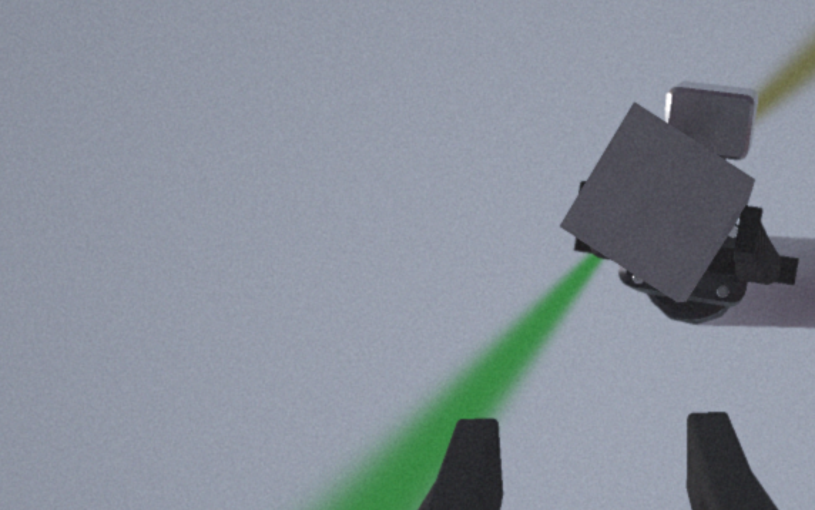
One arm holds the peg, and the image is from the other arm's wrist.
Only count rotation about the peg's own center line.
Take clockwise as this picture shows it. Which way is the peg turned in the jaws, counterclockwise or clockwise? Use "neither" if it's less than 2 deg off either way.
Clockwise

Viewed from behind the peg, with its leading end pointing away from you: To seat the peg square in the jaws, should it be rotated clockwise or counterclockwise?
Clockwise

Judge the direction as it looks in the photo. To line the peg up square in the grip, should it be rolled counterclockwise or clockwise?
Counterclockwise
